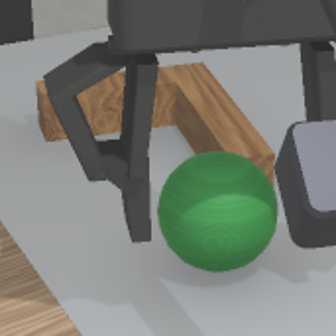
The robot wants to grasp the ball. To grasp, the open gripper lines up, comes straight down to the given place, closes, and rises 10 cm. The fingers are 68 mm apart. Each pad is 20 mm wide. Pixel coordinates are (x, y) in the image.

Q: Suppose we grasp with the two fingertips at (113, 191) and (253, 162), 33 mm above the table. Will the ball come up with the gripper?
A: No
